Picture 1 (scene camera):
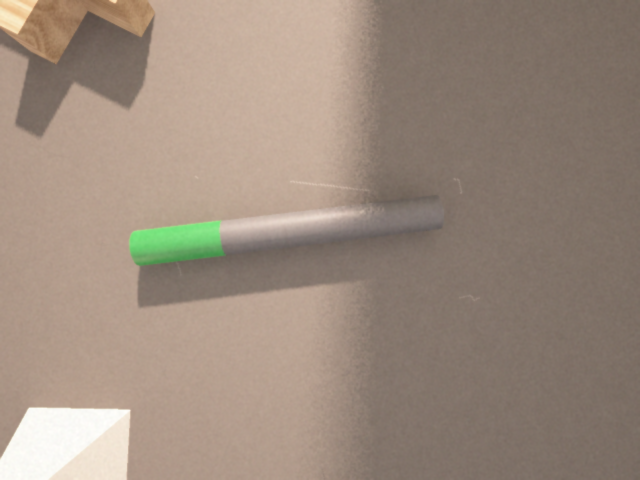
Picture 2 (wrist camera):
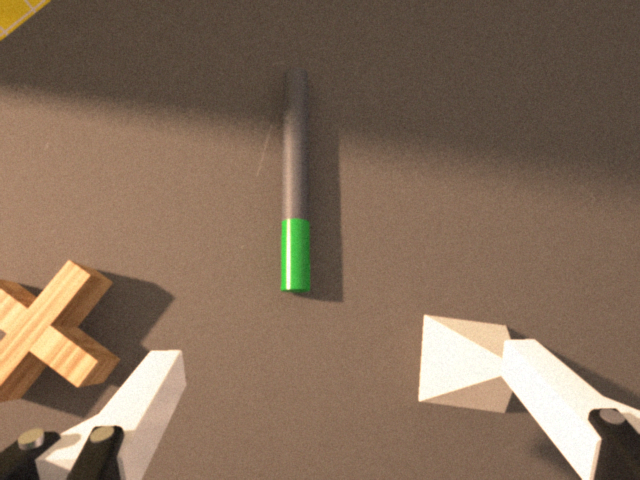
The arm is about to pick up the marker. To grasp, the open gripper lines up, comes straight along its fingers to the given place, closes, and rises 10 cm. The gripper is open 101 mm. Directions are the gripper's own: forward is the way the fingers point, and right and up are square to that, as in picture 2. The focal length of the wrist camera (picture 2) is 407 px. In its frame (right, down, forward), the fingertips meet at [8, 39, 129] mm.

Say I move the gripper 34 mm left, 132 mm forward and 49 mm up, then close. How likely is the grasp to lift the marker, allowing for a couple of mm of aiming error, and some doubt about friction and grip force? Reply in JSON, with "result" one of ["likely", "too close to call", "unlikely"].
{"result": "too close to call"}
